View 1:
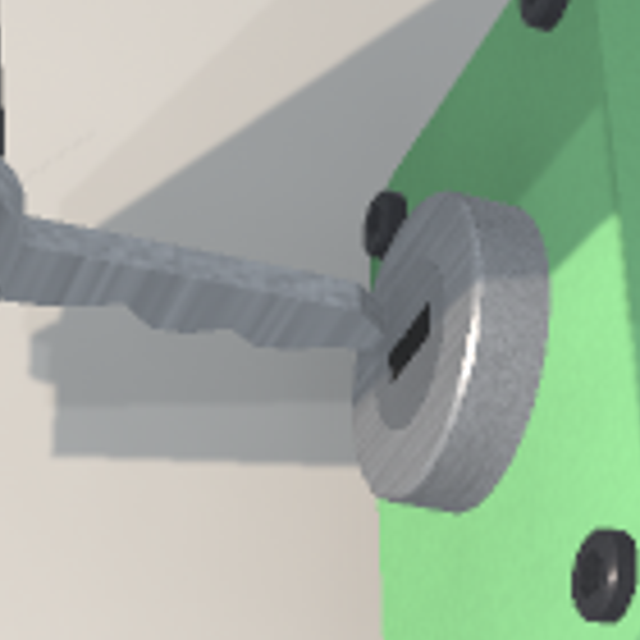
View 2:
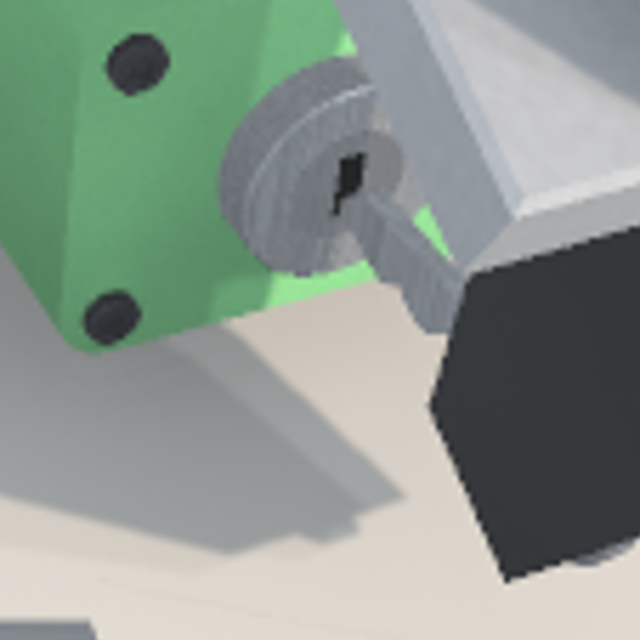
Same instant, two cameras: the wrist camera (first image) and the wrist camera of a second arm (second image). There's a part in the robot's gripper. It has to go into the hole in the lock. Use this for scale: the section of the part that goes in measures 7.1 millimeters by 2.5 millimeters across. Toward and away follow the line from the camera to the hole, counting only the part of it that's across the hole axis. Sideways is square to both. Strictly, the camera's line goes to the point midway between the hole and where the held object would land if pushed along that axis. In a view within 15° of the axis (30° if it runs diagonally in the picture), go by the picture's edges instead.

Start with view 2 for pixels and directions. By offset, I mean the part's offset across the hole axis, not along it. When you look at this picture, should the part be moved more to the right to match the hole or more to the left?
right
